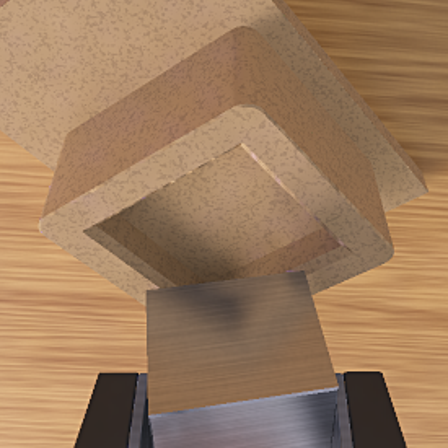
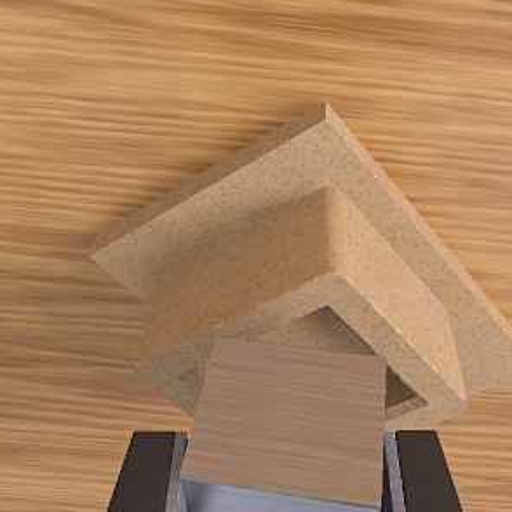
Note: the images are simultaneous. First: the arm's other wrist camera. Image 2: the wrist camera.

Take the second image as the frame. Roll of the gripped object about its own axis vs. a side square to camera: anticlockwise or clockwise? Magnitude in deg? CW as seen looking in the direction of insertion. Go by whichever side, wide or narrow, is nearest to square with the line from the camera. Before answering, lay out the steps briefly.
Across its leading end, its midline runs from (221,379) to (379,401)
Square to the camera, that would run from (221,376) to (379,404)
So it's rolled about 4° anticlockwise
Answer: 4° anticlockwise
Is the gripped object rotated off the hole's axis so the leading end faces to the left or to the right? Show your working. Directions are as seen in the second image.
Leading end at (299,390)
10 mm back along its center line: (291,445)
If it were straight, that would be at (299,443)
The difference has a component of 7.4 px to the left
At about 5.79 px/mm, that's 7.4 / 5.79 = 1.3 mm
Its rear end leans asin(1.3 / 10) = 7° that way, so its leading end points to the right
Answer: right
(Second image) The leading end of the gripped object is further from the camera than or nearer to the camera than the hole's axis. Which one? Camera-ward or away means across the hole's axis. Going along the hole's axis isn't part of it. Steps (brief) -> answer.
The second image: leading end at (299,390), hole at (303,390)
The first image: leading end at (227,330), hole at (221,242)
Let g be the gap along the axis, d the offset away from the second image's camera, and s the offset to the right in the second image
s ≈ -0.9 mm
In the second image it looks 0.0 mm out along the axis: 0.83 g + 0.56 d = 0.0
In the first image it looks 16.6 mm out along the axis: 0.78 g - 0.62 d + 0.02 s = 16.6
Solving: g = 9.8 mm, d = -14.5 mm
Answer: nearer
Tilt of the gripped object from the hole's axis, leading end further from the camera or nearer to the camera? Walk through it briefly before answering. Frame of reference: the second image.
Leading end at (299,390)
10 mm back along its center line: (291,445)
If it were straight, that would be at (299,443)
The difference has a component of 3.0 px further from the camera
At about 3.29 px/mm, that's 3.0 / 3.29 = 0.9 mm
Its rear end leans asin(0.9 / 10) = 5° that way, so its leading end points nearer to the camera
Answer: nearer
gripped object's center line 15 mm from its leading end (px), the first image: (238,404)
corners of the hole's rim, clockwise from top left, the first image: (94,232), (240,152), (343,252), (206,315)
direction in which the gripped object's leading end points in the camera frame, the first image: [-0.15, -0.49, 0.86]
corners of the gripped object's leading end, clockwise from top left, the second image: (216,334), (386,356), (373,440), (226,418)
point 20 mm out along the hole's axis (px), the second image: (303,489)
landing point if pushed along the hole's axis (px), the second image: (299,345)
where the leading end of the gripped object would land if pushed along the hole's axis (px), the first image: (227,287)
